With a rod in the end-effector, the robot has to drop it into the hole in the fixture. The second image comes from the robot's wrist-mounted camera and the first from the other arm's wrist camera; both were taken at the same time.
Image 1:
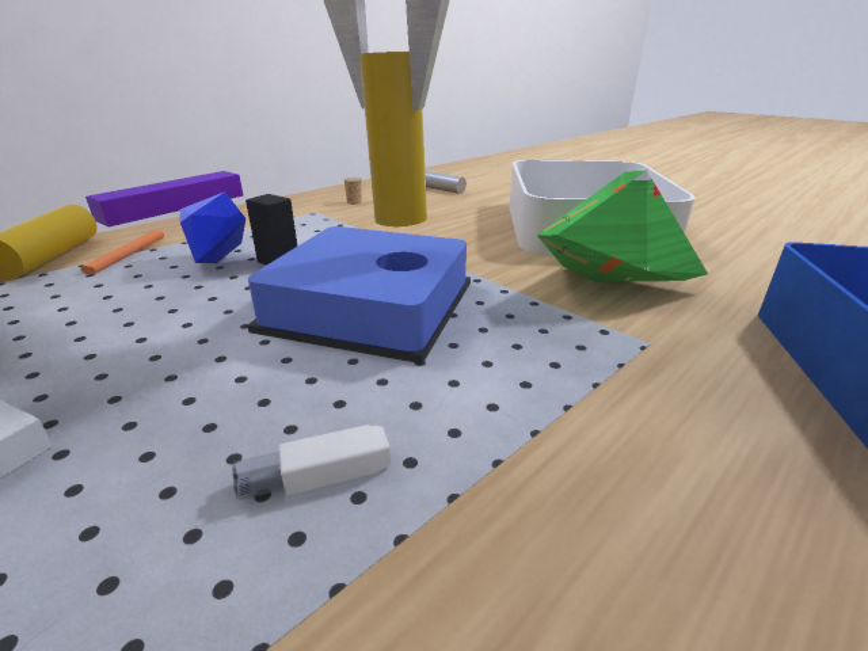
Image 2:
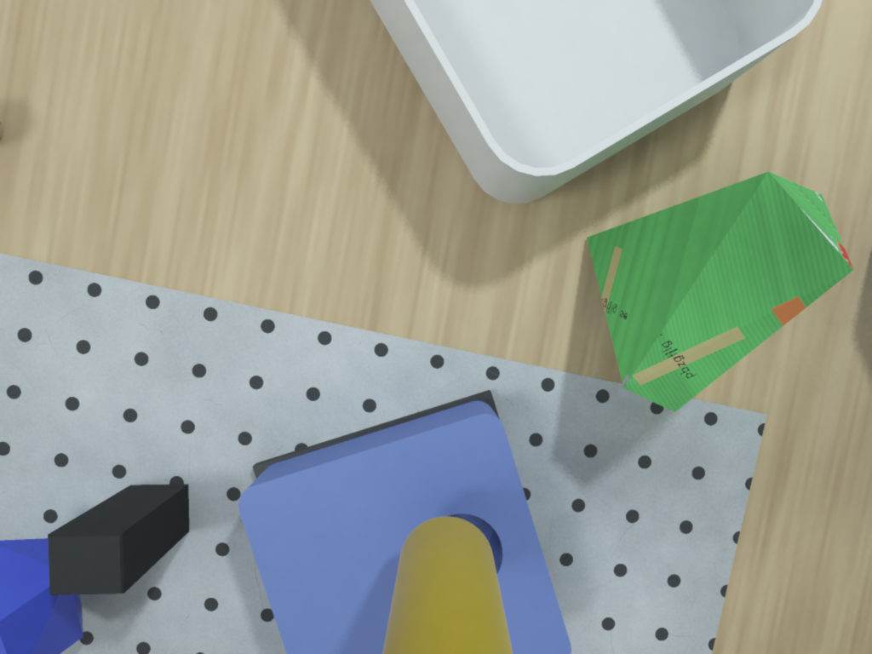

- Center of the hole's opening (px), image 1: (402, 261)
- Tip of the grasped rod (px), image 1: (401, 219)
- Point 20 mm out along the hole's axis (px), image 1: (400, 226)
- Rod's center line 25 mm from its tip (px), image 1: (397, 173)
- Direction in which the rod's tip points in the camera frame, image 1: [0.03, 0.88, 0.47]
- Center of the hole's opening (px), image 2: (461, 554)
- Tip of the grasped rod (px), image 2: (446, 562)
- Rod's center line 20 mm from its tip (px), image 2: (447, 600)
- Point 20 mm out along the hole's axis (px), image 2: (466, 586)
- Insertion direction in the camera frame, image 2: [-0.03, -0.03, 1.00]
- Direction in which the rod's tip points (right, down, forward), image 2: [0.02, -0.03, 1.00]
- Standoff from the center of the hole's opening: 21 mm
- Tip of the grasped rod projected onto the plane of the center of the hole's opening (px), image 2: (443, 532)
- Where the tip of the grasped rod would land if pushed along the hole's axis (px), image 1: (402, 254)
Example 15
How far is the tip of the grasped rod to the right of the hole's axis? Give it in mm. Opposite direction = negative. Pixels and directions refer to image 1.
0
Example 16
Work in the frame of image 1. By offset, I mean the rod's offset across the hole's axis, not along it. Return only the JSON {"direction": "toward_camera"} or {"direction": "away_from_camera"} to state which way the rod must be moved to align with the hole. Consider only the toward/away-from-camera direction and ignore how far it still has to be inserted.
{"direction": "toward_camera"}
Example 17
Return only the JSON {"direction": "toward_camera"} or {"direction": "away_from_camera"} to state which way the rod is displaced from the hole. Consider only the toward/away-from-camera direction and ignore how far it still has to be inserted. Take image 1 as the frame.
{"direction": "away_from_camera"}
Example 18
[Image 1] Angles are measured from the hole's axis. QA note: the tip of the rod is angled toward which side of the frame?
Right
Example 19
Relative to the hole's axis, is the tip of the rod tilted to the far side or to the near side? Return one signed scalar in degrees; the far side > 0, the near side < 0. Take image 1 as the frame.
-1.6
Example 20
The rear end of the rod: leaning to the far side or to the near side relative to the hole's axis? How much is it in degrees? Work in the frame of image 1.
1.6 degrees to the far side
